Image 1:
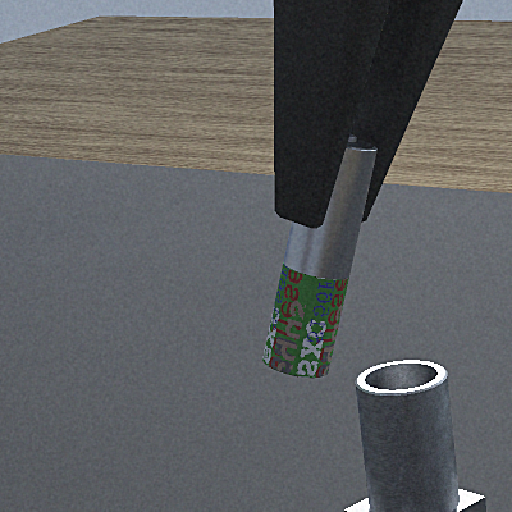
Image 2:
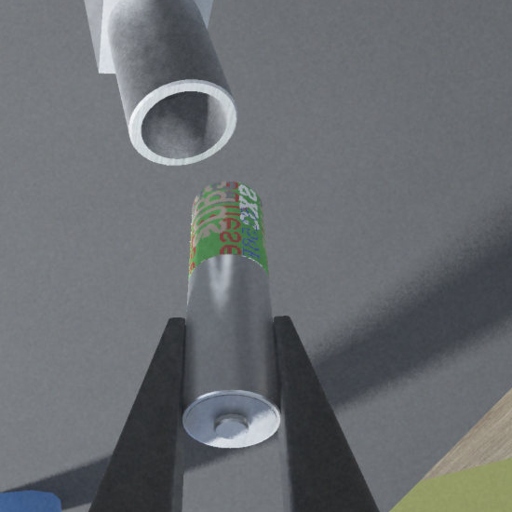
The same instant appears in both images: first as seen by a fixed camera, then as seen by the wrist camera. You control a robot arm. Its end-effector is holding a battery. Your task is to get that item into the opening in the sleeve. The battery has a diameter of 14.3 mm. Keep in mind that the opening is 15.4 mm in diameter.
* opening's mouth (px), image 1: (401, 376)
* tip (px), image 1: (295, 367)
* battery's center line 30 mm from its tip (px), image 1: (324, 232)
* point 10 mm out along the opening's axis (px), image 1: (396, 331)
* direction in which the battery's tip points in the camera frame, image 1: [-0.21, 0.96, 0.19]
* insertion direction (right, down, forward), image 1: [0.10, 0.96, 0.27]
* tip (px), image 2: (227, 209)
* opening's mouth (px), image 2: (184, 126)
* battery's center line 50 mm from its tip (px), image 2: (231, 422)
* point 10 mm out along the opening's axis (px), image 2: (197, 167)
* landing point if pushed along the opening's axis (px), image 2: (224, 201)
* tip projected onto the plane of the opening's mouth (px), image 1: (296, 376)
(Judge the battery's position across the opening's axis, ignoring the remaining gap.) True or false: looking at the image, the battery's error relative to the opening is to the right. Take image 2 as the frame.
True
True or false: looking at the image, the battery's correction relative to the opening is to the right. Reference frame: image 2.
False
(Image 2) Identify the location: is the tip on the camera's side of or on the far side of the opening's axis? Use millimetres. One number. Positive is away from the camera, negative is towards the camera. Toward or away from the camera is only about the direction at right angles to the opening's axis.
+22.9
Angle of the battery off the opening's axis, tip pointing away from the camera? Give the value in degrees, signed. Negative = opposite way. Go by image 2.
+15
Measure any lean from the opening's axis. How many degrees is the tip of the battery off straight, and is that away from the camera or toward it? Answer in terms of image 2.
15°, away from the camera
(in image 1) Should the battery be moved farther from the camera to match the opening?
No
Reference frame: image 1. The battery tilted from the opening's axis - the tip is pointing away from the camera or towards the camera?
towards
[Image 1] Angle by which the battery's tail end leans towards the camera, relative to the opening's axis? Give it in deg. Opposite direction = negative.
-3
